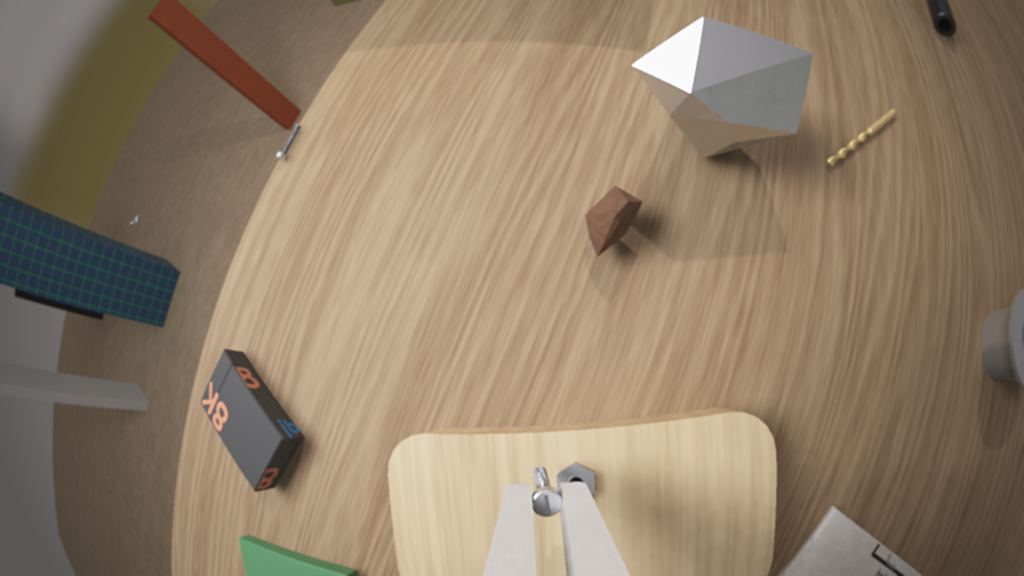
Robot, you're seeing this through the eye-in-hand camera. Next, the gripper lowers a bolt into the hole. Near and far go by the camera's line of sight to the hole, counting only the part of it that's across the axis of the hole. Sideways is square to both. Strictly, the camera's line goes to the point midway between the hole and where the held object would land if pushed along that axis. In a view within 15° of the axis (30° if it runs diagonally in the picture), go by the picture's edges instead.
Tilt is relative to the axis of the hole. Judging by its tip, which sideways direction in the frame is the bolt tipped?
Left
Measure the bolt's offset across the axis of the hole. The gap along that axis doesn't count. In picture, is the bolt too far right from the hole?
No
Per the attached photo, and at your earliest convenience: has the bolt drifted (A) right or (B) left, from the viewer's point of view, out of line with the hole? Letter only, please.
B
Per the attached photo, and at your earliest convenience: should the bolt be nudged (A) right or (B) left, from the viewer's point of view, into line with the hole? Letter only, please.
A
